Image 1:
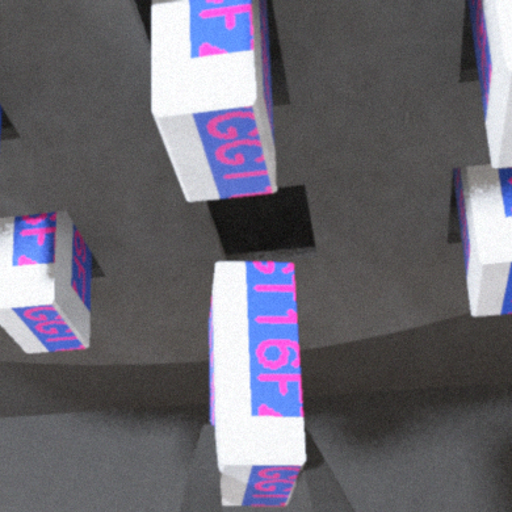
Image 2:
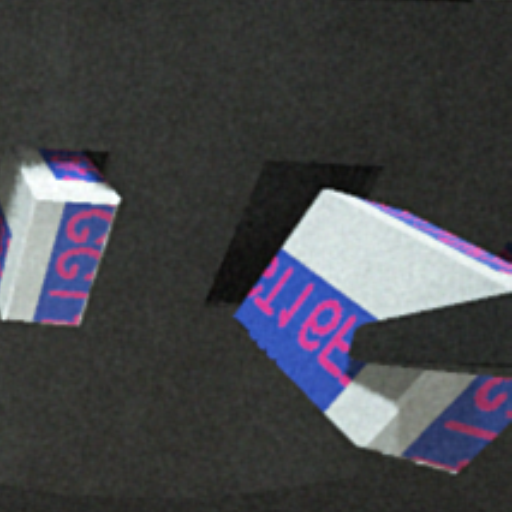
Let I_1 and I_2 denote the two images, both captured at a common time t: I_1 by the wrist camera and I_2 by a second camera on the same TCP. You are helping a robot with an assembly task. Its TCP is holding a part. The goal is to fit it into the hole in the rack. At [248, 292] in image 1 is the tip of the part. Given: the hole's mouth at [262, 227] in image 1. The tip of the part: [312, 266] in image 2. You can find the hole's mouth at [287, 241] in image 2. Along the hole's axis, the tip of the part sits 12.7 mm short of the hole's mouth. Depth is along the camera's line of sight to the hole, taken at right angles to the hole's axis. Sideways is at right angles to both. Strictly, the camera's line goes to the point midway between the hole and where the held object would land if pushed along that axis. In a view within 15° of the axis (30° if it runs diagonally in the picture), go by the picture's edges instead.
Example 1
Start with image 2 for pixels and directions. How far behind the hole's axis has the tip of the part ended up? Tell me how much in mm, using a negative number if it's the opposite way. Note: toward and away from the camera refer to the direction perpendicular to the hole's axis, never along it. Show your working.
Image 2: tip at [312, 266], hole at [287, 241]
Image 1: tip at [248, 292], hole at [262, 227]
Let g be the gap along the axis, d the offset away from image 2's camera, and s the offset downward in image 2
s ≈ 0.3 mm
In image 2 it looks 5.2 mm out along the axis: 0.6 g + 0.8 d = 5.2
In image 1 it looks 10.8 mm out along the axis: 0.89 g + 0.22 d + 0.41 s = 10.8
Solving: g = 12.8 mm, d = -3.1 mm
Final answer: -3.1
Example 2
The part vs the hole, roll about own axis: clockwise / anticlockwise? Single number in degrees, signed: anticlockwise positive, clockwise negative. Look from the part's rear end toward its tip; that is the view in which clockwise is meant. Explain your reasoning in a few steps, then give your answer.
Across its tip, its midline runs from [270, 324] to [360, 203]
Matched to the hole, that would run from [284, 327] to [344, 200]
So it's rolled about 13° clockwise
Final answer: -13
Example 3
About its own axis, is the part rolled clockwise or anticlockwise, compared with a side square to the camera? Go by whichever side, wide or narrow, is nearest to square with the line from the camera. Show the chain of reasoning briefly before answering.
Across its tip, its midline runs from [270, 324] to [360, 203]
Square to the camera, that would run from [252, 316] to [379, 212]
So it's rolled about 17° anticlockwise
Final answer: Anticlockwise
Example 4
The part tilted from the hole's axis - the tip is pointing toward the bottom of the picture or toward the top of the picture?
Down
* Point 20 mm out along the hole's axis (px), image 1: [267, 334]
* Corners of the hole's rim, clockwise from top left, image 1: [200, 195], [305, 184], [317, 256], [225, 265]
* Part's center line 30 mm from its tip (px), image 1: [255, 462]
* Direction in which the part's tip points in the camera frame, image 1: [0.01, -0.90, 0.45]
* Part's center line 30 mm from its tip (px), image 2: [455, 370]
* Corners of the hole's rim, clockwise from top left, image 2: [265, 160], [384, 166], [306, 314], [202, 305]
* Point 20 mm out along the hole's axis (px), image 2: [354, 299]
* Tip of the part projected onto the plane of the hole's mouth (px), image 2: [273, 232]
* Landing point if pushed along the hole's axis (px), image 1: [246, 225]
